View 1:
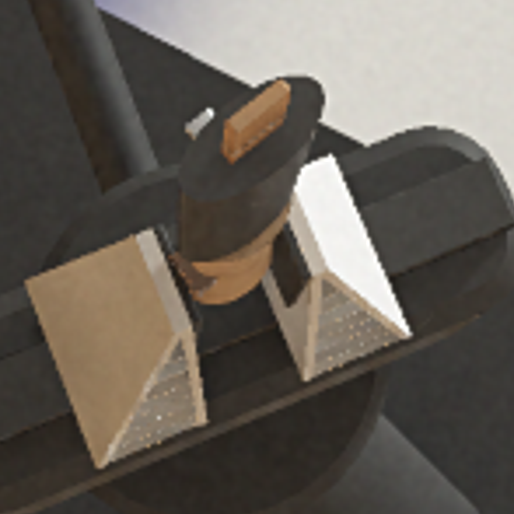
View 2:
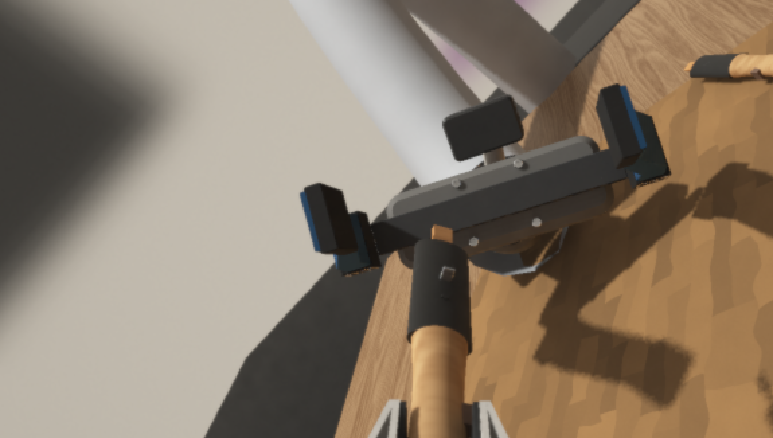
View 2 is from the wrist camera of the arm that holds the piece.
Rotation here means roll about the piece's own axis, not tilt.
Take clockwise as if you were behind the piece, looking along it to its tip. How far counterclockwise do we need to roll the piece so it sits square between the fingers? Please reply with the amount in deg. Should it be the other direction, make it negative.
+16
